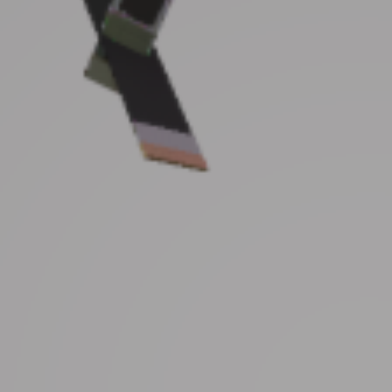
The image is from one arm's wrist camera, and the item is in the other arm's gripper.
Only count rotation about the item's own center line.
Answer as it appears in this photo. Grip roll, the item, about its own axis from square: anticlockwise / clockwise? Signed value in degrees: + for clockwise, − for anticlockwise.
+9

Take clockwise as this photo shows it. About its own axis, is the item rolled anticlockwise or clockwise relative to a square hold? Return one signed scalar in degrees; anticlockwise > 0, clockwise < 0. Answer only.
-9
